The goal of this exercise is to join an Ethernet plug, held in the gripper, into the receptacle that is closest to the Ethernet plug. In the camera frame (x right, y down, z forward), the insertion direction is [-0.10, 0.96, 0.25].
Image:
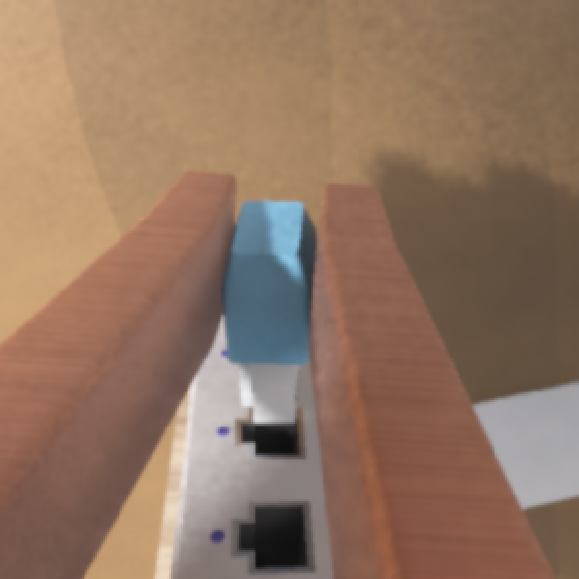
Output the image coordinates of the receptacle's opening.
(276, 432)
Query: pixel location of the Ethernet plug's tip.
(277, 394)
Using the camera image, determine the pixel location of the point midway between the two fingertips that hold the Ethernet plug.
(276, 239)
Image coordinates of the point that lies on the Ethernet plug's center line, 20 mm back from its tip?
(273, 304)
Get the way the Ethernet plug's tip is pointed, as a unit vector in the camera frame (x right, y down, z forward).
[-0.03, 0.86, 0.52]
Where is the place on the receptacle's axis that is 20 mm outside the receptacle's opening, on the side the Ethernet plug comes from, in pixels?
(284, 319)
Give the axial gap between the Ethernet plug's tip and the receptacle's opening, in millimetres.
4
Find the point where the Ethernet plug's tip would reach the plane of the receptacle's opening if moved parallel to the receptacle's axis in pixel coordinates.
(276, 418)
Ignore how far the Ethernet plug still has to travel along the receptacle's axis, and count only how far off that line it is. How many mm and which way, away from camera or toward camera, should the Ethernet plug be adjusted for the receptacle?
4 mm toward the camera.
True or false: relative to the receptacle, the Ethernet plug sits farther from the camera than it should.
True
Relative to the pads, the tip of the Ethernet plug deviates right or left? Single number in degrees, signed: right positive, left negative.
+4
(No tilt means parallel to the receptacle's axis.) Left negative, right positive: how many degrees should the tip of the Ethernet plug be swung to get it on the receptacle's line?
-5°
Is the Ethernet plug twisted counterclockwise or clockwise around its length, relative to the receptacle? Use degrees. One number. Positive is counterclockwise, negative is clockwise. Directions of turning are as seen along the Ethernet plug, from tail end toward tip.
-7
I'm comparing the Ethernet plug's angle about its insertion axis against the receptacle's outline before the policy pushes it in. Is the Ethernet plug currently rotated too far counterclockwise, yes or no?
No.
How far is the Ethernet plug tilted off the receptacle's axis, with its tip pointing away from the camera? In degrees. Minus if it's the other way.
+16
